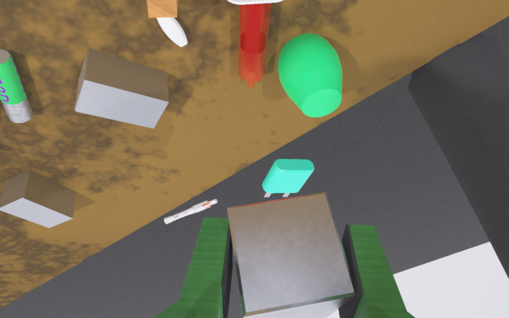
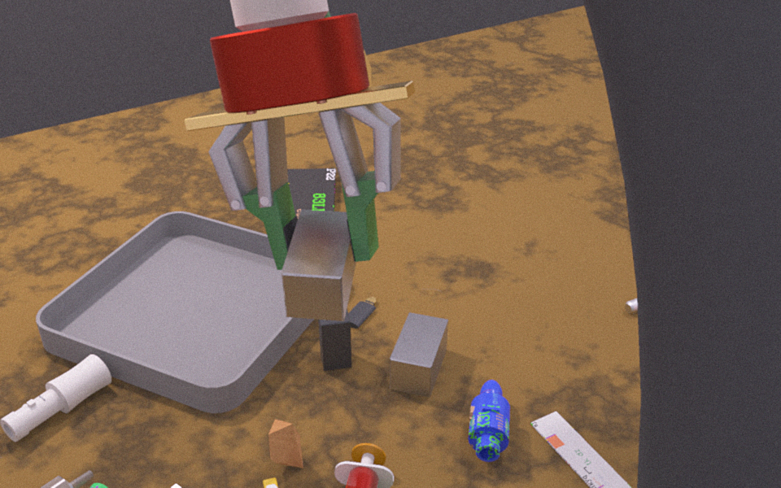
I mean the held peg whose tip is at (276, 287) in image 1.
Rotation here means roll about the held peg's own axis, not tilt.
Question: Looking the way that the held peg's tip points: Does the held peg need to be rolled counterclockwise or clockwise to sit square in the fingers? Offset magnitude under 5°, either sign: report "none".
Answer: clockwise
